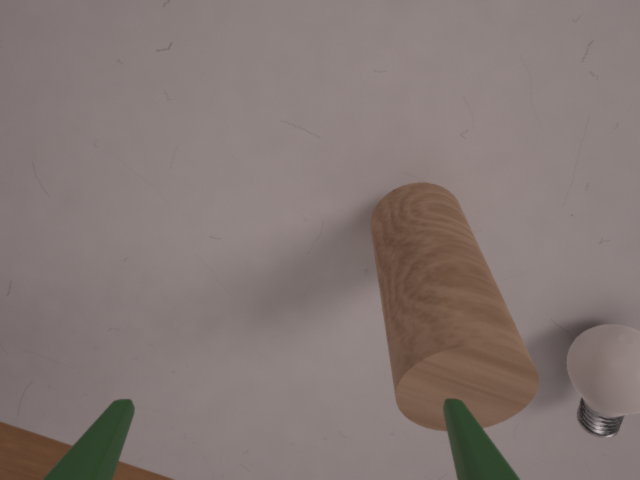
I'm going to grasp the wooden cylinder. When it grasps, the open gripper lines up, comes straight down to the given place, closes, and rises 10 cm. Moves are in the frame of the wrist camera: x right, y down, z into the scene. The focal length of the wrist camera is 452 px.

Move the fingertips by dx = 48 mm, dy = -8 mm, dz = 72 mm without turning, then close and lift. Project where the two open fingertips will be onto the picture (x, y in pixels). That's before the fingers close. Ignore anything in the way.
[318, 322] and [511, 321]

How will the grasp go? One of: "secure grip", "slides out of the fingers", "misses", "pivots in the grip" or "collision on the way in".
secure grip

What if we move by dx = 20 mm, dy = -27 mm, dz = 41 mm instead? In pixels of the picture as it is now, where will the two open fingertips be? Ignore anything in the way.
[237, 284] and [468, 283]

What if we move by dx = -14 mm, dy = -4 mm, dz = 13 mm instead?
[103, 373] and [382, 373]

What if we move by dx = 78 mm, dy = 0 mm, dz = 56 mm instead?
[395, 351] and [606, 351]

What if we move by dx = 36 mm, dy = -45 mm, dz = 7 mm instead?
[274, 231] and [569, 230]

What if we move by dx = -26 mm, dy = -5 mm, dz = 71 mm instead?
[140, 329] and [333, 329]

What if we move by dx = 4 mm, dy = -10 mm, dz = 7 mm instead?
[159, 358] and [452, 357]

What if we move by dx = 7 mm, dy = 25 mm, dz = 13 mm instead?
[177, 474] and [456, 475]

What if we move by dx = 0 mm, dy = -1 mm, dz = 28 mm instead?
[169, 370] and [419, 370]
